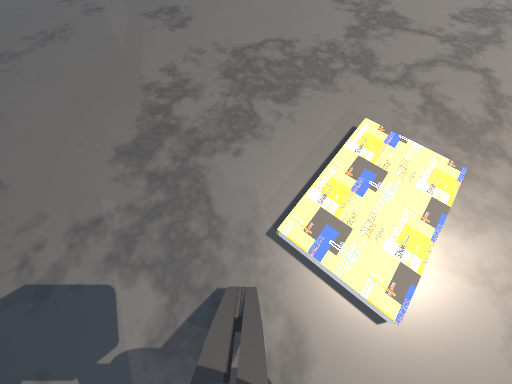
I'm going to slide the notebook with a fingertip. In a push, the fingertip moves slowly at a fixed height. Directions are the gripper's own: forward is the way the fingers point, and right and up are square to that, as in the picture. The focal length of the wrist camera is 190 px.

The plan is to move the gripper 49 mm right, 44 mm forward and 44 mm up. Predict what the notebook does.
It slides, and turns clockwise by about 15° (seen from above).
